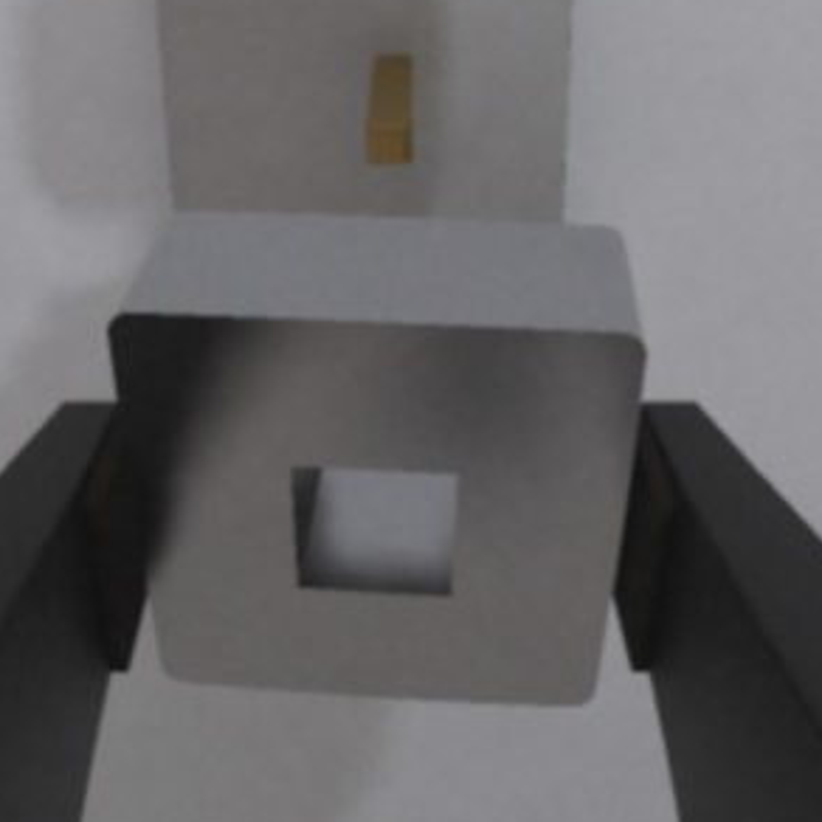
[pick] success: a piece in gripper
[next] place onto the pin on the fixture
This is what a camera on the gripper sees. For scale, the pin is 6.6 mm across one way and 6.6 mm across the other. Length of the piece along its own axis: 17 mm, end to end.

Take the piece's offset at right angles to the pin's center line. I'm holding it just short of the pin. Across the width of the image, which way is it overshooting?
To the right.
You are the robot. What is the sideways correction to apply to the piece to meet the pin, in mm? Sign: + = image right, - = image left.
-2 mm
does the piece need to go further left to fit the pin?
yes
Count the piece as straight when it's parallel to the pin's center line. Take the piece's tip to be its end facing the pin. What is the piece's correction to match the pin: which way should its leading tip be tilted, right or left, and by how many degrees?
Left, 3 degrees
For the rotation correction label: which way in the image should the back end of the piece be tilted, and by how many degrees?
Right, 3°
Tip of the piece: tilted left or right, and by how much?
Right by 3°
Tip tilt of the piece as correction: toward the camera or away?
As correction, the tip should be tilted 4° away from the camera.
